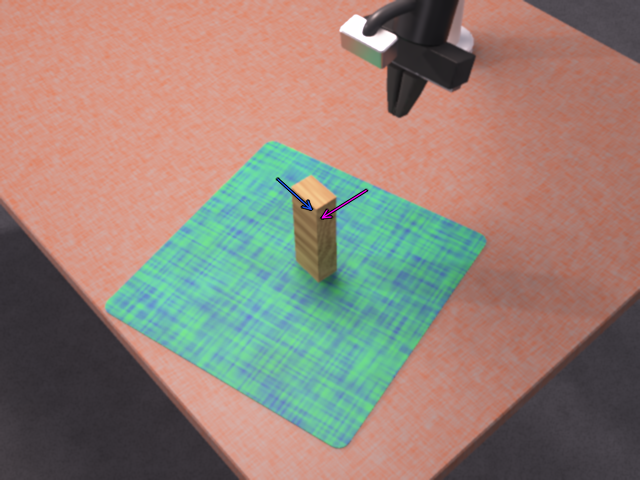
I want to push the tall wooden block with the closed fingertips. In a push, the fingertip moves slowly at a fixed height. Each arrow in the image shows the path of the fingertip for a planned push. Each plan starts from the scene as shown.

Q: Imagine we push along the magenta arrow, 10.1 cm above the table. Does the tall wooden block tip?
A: Yes

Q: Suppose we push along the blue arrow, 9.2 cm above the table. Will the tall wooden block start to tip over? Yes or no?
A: Yes
